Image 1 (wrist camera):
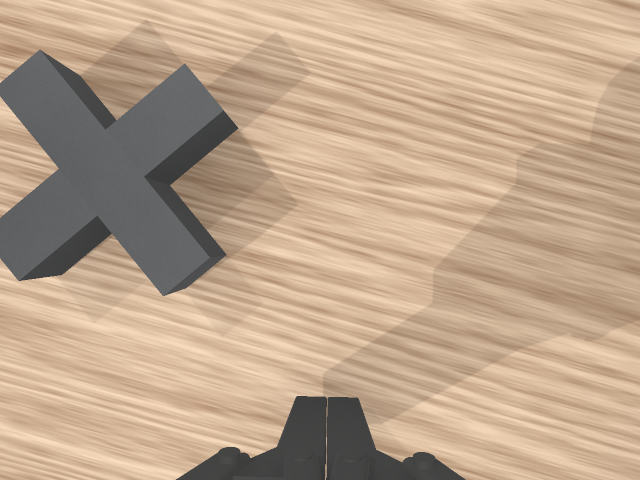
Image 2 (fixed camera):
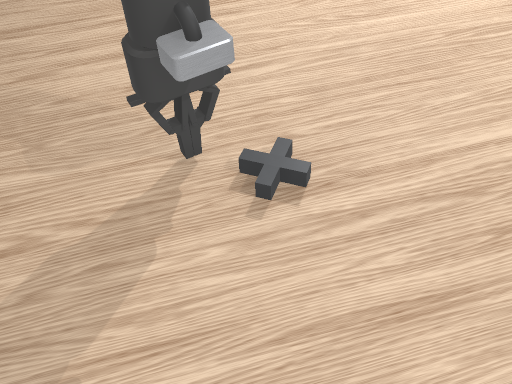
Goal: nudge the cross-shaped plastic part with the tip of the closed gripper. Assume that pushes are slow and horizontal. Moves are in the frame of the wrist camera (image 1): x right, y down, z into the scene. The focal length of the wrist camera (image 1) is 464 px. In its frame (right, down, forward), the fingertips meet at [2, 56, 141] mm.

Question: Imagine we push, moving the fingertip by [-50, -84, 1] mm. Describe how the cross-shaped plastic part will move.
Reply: It slides, and turns counterclockwise by about 35° (seen from above).
